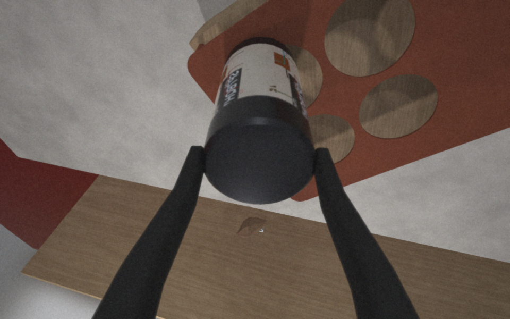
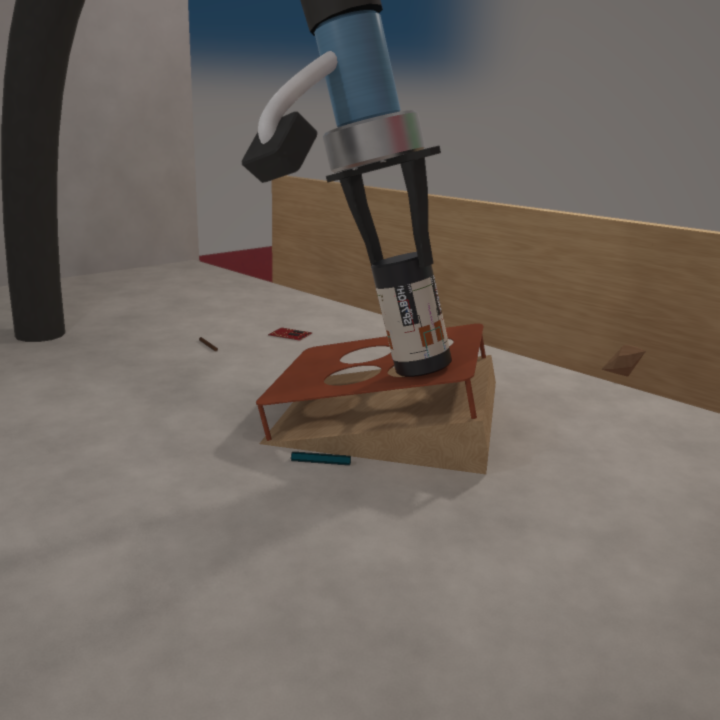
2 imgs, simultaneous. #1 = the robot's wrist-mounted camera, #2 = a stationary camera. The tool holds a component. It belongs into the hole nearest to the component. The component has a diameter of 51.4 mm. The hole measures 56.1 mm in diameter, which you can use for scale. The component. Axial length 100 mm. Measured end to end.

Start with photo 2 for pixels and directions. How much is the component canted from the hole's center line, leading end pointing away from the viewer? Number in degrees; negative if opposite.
-2.0
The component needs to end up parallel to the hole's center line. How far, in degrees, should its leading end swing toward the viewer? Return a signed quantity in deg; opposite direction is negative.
-2.0
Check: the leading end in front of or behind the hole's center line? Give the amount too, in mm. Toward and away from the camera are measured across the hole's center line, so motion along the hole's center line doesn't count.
in front, 18 mm
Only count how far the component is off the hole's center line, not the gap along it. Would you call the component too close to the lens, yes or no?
Yes
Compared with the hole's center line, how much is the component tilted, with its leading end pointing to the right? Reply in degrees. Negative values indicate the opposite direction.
1.8
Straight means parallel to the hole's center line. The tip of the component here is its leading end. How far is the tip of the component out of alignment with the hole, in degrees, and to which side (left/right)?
1.8 degrees, right
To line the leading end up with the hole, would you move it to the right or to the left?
left
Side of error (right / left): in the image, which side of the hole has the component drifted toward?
Right
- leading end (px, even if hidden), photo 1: [260, 73]
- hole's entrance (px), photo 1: [283, 83]
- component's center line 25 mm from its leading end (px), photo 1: [260, 89]
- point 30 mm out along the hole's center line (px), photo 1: [284, 104]
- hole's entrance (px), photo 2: [417, 366]
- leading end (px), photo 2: [424, 367]
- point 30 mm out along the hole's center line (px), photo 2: [411, 335]
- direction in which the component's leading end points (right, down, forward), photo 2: [0.23, 0.94, 0.24]
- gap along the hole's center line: 3 mm
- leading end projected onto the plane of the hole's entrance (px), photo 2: [424, 370]
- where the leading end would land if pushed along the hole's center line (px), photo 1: [260, 71]
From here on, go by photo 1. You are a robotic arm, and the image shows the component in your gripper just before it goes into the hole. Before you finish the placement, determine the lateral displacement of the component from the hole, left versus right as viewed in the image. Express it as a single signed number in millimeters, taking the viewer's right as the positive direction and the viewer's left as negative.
-17 mm
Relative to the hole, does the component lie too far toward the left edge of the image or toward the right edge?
It lies too far toward the left edge.
